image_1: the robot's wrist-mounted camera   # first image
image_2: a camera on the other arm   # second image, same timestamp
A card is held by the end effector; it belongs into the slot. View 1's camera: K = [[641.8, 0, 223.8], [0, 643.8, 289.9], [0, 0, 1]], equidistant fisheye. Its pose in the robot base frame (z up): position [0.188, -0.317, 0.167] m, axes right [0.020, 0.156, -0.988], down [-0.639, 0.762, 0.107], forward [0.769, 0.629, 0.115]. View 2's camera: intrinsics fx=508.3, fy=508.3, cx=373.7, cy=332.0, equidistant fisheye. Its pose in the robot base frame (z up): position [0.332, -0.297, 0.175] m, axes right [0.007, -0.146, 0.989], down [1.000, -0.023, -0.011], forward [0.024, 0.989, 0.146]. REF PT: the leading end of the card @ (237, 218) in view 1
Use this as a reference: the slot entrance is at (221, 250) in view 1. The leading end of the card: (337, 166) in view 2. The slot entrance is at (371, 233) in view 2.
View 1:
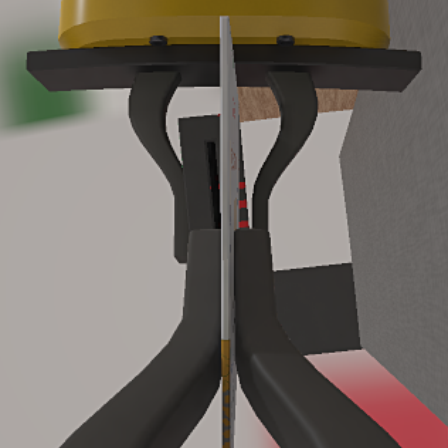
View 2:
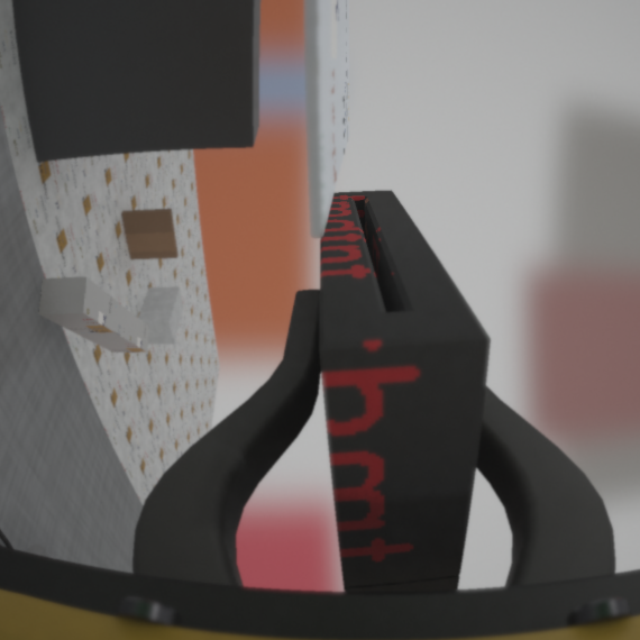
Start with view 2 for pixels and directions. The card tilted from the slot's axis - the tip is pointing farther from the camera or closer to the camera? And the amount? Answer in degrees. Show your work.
If it were straight, the card would be seen about 82° from end-on
It's seen about 78° from end-on
Its back end leans 82 - 78 = 4° closer to the camera, so its tip points farther from the camera
Answer: 4° farther

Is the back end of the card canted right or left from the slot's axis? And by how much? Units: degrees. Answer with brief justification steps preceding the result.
Tip at (337, 166)
10 mm back along its center line: (336, 86)
If it were straight, that would be at (334, 86)
The difference has a component of 2.1 px right
At about 8.34 px/mm, that's 2.1 / 8.34 = 0.3 mm
Its back end leans asin(0.3 / 10) = 2° that way, so its tip points left
Answer: 2° right

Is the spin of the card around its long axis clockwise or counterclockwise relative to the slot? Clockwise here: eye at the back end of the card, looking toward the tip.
clockwise

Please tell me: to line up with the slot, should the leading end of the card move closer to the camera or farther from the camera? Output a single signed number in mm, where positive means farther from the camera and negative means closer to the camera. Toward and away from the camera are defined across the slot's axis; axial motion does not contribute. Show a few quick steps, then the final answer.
Tip at (337, 166), slot at (371, 233)
Gap along the axis ≈ 11.8 mm
Pushed straight in, it lands at (341, 254)
Its miss has a component of 19.7 px closer to the camera
Scale that way ≈ 2.06 px/mm
Offset = 19.7 / 2.06 = 9.6 mm
Answer: 9.6
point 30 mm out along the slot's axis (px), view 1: (219, 276)
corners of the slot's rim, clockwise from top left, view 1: (206, 143), (214, 142), (234, 350), (226, 351)
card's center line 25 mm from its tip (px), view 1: (235, 228)
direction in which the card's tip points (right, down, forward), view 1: [0.03, -0.19, 0.98]
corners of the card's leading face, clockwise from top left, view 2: (343, 136), (349, 136), (324, 232), (312, 232)
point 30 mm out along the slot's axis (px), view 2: (366, 29)
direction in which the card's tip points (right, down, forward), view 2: [0.00, 0.86, 0.51]
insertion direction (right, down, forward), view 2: [0.02, 0.89, 0.45]
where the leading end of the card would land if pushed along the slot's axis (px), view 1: (236, 212)

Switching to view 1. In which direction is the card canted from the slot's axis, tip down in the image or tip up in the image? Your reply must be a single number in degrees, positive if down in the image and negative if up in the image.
3
